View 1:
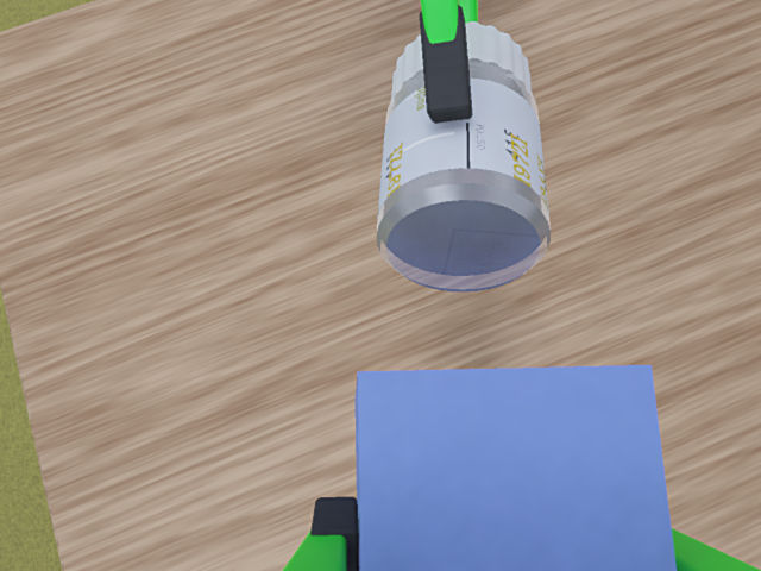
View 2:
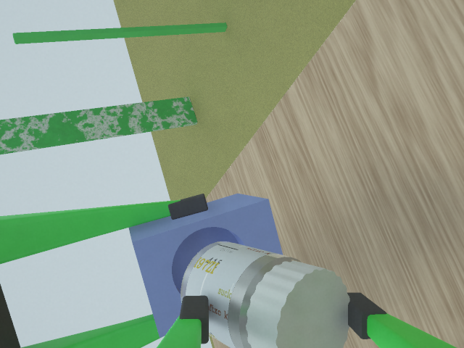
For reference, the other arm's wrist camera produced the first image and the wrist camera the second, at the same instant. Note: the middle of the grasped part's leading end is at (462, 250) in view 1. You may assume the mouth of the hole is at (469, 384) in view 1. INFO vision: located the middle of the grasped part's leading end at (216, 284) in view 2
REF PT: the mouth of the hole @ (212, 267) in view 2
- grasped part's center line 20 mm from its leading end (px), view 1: (461, 172)
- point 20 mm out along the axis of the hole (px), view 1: (463, 280)
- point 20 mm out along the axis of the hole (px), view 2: (224, 278)
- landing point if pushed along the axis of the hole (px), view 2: (202, 268)
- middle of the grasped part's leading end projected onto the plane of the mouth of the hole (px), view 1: (469, 382)
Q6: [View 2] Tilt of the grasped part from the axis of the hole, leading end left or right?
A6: left
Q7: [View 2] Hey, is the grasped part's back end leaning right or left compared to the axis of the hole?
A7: right
